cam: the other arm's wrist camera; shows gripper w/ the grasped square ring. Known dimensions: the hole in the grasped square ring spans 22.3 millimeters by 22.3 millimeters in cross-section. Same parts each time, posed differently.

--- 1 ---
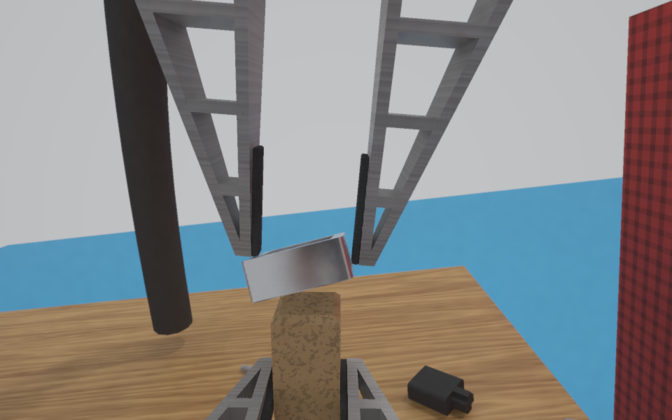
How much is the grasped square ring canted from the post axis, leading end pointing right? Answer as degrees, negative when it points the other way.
13
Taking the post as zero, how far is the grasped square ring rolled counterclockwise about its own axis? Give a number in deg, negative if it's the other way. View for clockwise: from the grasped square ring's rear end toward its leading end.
0
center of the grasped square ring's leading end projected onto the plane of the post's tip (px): [308, 302]
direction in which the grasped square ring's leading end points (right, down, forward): [0.24, 0.97, -0.03]

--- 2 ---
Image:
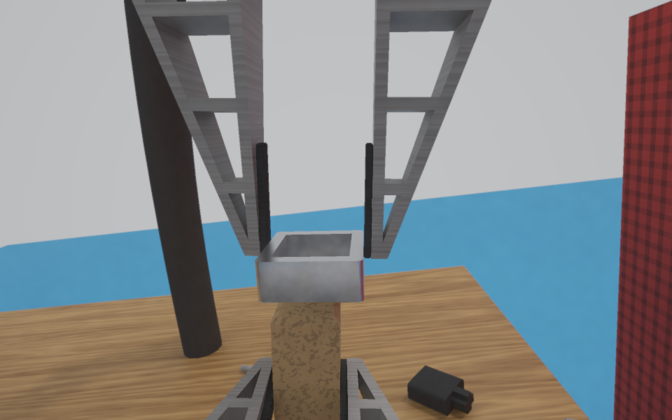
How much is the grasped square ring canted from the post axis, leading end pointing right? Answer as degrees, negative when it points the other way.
2
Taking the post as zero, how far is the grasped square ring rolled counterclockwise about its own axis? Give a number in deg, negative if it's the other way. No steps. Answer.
-3
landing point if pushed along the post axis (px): [316, 304]
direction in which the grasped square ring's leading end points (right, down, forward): [0.04, 0.97, 0.22]

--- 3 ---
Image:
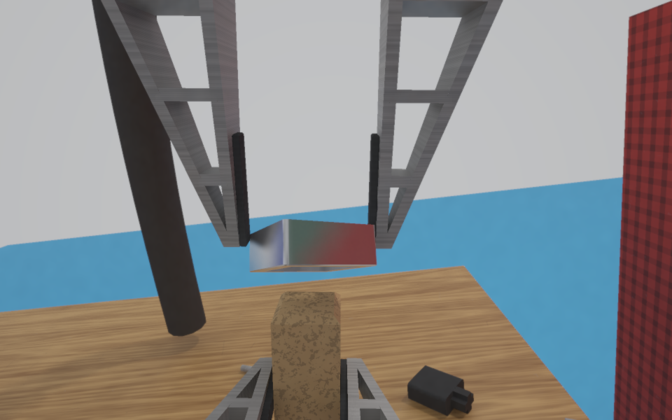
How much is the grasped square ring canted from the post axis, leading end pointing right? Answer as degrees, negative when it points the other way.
0
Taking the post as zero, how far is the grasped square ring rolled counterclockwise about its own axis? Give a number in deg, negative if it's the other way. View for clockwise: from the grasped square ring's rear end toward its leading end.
31
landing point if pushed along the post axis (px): [311, 306]
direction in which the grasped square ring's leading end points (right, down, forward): [0.04, 0.98, -0.21]

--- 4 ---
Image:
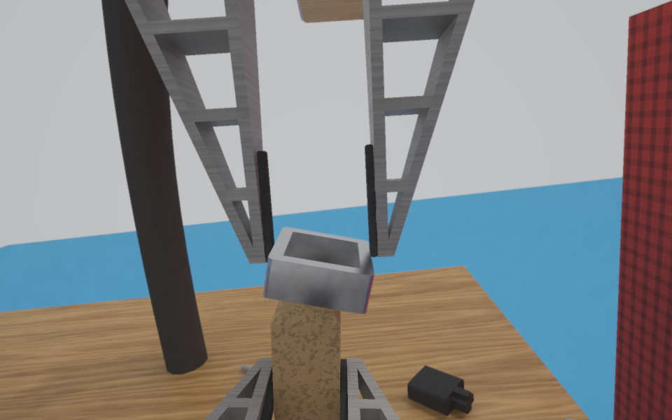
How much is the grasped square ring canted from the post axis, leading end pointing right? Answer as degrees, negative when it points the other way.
-10
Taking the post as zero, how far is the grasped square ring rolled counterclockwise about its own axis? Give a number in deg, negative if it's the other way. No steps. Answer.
0
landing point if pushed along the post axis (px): [317, 302]
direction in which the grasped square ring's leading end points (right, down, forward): [-0.17, 0.95, 0.25]

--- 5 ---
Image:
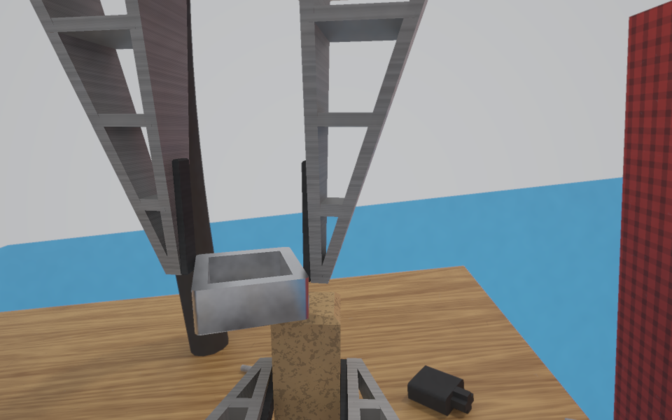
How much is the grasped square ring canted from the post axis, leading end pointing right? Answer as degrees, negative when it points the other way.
0
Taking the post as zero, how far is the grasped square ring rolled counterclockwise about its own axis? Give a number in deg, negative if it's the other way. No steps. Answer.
18
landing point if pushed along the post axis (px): [250, 314]
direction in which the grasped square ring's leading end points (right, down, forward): [0.00, 0.98, 0.20]

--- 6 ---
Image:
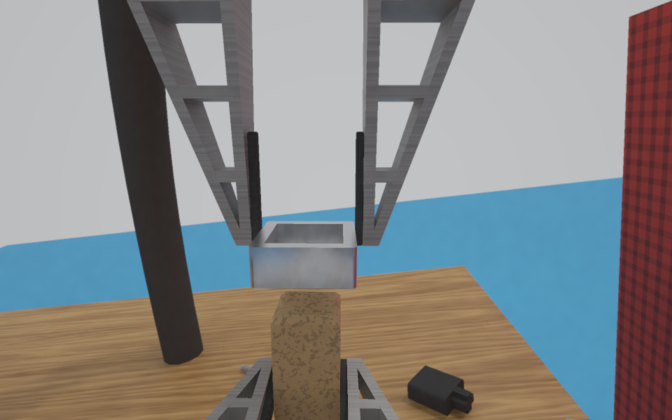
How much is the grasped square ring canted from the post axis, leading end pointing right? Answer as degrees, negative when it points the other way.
0
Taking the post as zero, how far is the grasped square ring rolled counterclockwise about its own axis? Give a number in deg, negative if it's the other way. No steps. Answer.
0
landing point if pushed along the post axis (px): [308, 302]
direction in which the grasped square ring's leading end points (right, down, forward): [0.00, 0.98, 0.21]

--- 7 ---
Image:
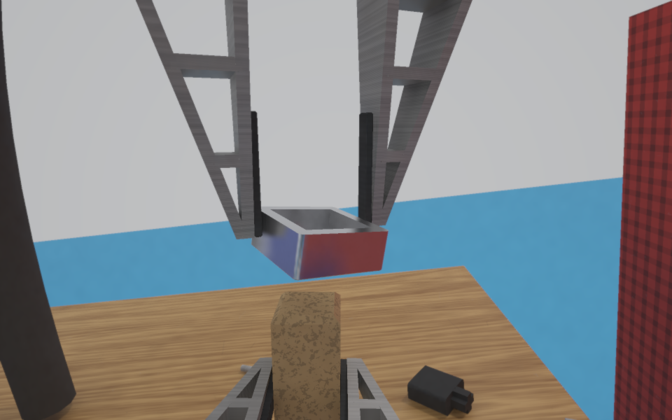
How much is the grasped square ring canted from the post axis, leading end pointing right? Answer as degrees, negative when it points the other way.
-8
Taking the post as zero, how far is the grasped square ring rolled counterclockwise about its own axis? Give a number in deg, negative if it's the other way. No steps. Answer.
35
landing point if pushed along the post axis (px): [315, 307]
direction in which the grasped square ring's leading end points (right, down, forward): [-0.14, 0.97, 0.20]

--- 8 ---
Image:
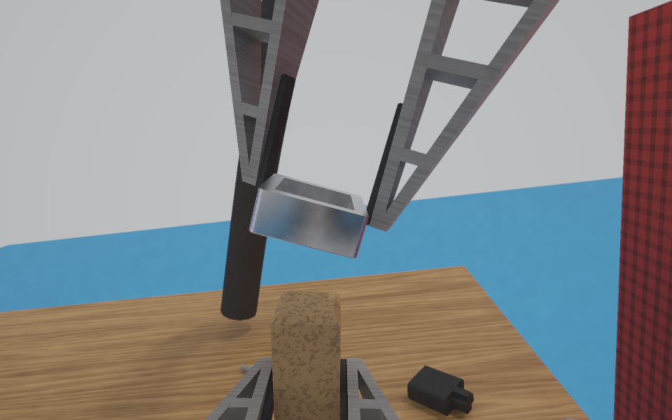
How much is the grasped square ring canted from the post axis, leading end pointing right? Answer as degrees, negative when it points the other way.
-15
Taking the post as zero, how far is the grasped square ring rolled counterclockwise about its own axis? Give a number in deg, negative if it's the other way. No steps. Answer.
1
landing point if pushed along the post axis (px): [307, 305]
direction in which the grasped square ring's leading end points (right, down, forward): [-0.26, 0.94, 0.21]
